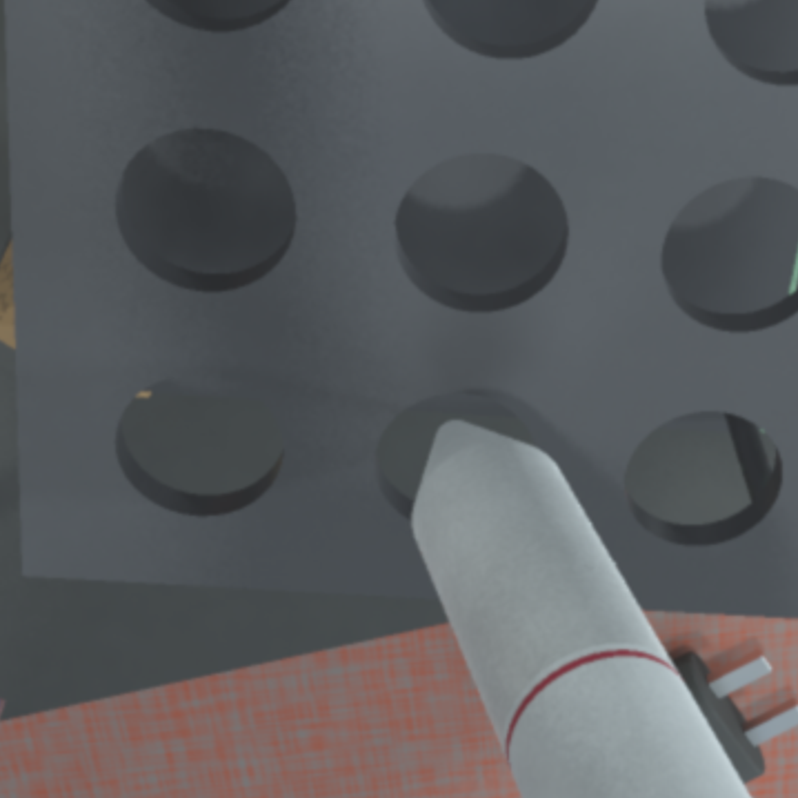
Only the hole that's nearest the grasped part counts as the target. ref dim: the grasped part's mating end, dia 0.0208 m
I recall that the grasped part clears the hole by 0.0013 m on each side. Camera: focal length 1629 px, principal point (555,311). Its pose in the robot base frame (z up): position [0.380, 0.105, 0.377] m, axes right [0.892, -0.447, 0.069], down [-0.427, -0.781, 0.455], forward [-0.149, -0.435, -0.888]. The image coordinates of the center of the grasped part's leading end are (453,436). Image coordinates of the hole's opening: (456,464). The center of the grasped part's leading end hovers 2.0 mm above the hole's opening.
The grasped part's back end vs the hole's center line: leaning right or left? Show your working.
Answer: Tip at (453,436)
50 mm back along its center line: (564,658)
If it were straight, that would be at (459,667)
The difference has a component of 104.8 px right
At about 8.78 px/mm, that's 104.8 / 8.78 = 11.9 mm
Its back end leans asin(11.9 / 50) = 14° that way, so its tip points left
So: Right

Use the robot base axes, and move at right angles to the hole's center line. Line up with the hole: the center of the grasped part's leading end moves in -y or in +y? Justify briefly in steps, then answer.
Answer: Move right ≈ 0.2 mm, along [0.89, -0.45, 0.00]
Move away from the camera ≈ 5.9 mm, along [-0.45, -0.89, 0.00]
y: 0.2 × -0.45 + 5.9 × -0.89 = -5.3 mm
So: -y

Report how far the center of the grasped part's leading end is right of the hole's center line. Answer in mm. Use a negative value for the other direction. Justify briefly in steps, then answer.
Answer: Tip at (453,436), hole at (456,464)
Gap along the axis ≈ 2.0 mm
Pushed straight in, it lands at (453,428)
Its miss has a component of 1.7 px left
Scale that way ≈ 7.04 px/mm
Offset = 1.7 / 7.04 = 0.2 mm
So: -0.2

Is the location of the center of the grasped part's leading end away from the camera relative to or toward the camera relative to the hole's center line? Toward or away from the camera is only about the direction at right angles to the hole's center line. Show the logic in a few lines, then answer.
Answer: Tip at (453,436), hole at (456,464)
Gap along the axis ≈ 2.0 mm
Pushed straight in, it lands at (453,428)
Its miss has a component of 35.6 px toward the camera
Scale that way ≈ 5.99 px/mm
Offset = 35.6 / 5.99 = 5.9 mm
So: Toward

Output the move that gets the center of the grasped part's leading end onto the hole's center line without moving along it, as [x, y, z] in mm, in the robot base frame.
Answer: [-2.5, -5.4, 0.0]

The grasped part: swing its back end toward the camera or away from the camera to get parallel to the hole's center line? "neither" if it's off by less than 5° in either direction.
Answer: neither

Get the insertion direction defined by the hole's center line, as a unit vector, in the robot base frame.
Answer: [0.00, 0.00, -1.00]

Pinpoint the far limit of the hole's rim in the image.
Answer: (458,531)

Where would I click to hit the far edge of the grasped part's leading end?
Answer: (454,451)

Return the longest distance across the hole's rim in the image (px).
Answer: 163

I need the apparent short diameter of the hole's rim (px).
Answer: 137

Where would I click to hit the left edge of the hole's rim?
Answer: (374,466)

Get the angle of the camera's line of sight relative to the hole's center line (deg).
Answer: 32

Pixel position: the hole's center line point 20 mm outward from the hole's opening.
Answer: (458,545)

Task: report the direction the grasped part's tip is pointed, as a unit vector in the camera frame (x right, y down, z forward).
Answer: [-0.31, -0.45, 0.84]

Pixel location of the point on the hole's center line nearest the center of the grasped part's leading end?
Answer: (456,471)
